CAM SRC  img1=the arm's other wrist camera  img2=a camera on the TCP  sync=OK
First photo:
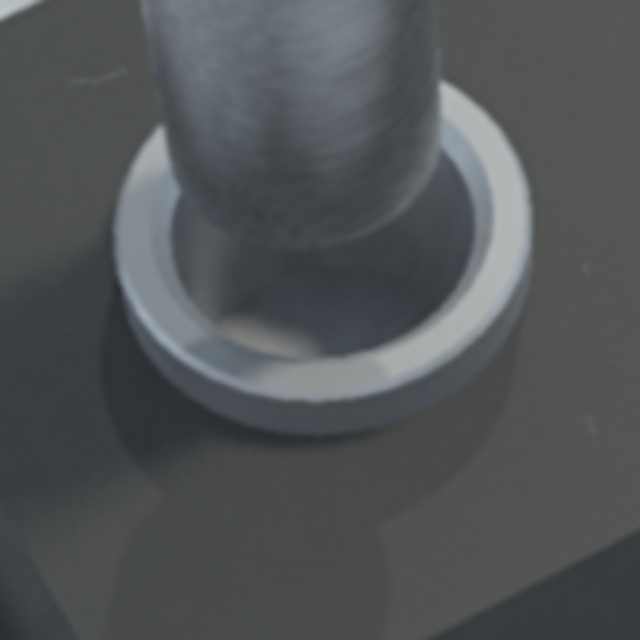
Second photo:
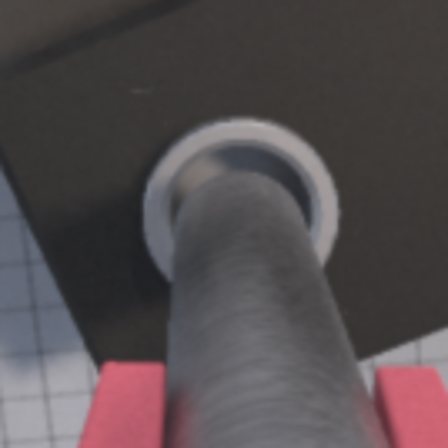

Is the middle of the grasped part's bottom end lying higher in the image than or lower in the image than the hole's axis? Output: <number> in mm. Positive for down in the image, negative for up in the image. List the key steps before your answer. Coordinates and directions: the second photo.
Tip at (239, 235), hole at (241, 218)
Gap along the axis ≈ 8.7 mm
Pushed straight in, it lands at (236, 218)
Its miss has a component of 0.5 px down in the image
Scale that way ≈ 7.27 px/mm
Offset = 0.5 / 7.27 = 0.1 mm
Answer: 0.1
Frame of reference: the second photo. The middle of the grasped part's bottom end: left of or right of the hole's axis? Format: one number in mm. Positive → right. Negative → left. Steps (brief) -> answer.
Tip at (239, 235), hole at (241, 218)
Gap along the axis ≈ 8.7 mm
Pushed straight in, it lands at (236, 218)
Its miss has a component of 4.3 px left
Scale that way ≈ 7.53 px/mm
Offset = 4.3 / 7.53 = 0.6 mm
Answer: -0.6
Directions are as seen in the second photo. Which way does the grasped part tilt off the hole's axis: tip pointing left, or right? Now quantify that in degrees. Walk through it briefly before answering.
Tip at (239, 235)
50 mm back along its center line: (262, 379)
If it were straight, that would be at (263, 379)
The difference has a component of 1.9 px left
At about 11.54 px/mm, that's 1.9 / 11.54 = 0.2 mm
Its back end leans asin(0.2 / 50) = 0° that way
Answer: 0°
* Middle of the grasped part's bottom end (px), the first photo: (304, 134)
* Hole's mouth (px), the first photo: (321, 218)
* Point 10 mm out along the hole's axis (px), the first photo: (312, 118)
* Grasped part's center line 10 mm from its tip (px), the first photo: (292, 25)
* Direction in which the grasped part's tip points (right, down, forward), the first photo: [0.09, 0.40, 0.91]
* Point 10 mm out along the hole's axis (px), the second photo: (244, 237)
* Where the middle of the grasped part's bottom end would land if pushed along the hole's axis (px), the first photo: (312, 220)
